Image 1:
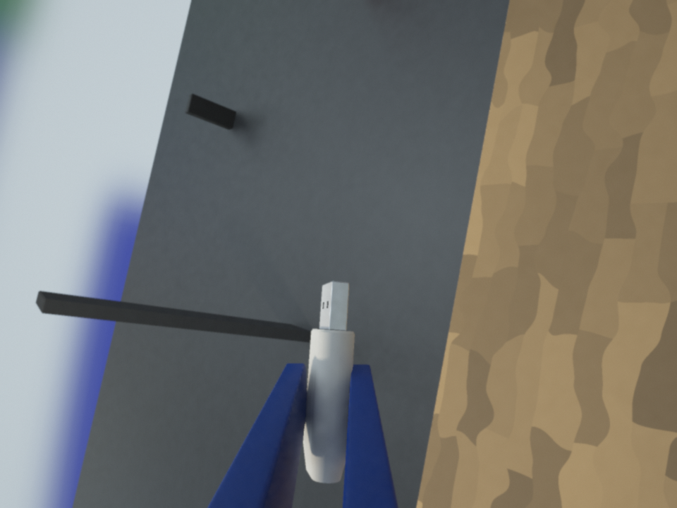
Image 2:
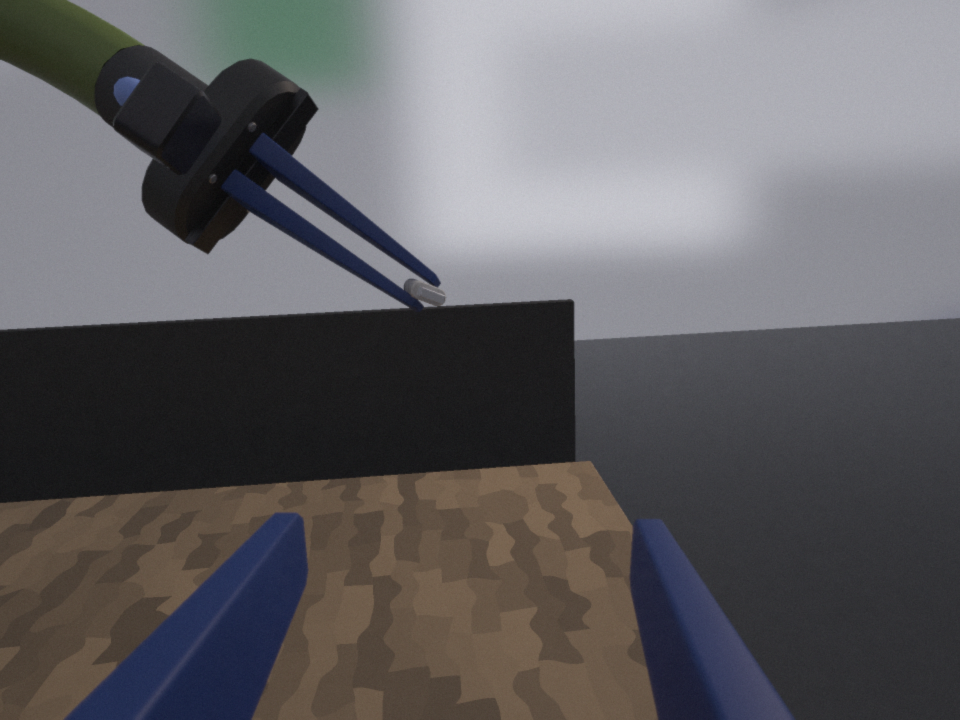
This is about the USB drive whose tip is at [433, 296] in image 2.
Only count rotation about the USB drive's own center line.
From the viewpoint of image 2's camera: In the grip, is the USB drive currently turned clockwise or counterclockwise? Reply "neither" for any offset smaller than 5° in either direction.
counterclockwise
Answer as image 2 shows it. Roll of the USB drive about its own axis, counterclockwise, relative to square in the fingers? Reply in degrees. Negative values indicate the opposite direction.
16.4
